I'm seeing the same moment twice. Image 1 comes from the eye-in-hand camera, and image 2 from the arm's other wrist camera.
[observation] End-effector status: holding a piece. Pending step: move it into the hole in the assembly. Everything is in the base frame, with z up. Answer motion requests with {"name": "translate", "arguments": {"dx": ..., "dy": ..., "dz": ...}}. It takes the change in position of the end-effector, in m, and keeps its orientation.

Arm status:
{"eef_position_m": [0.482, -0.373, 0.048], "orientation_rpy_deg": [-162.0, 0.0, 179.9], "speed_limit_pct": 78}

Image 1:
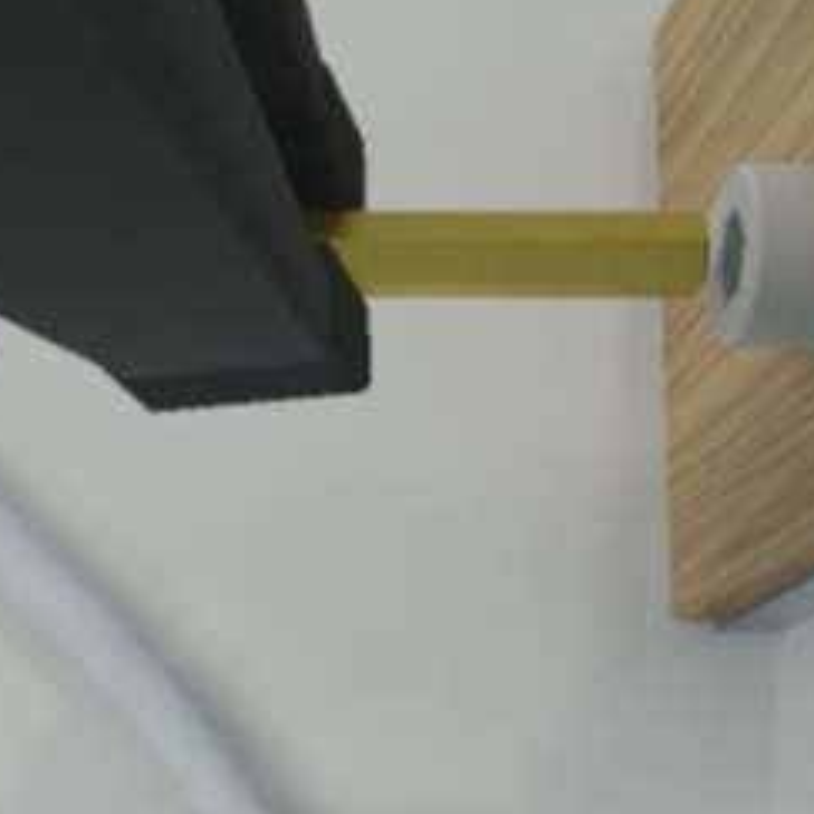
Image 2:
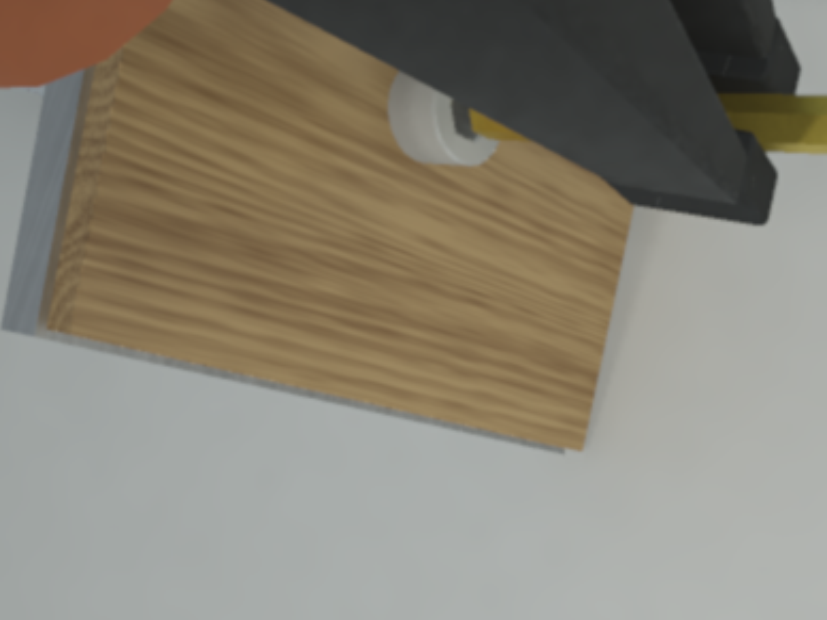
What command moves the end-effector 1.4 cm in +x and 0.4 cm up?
{"name": "translate", "arguments": {"dx": 0.014, "dy": 0.000, "dz": 0.004}}
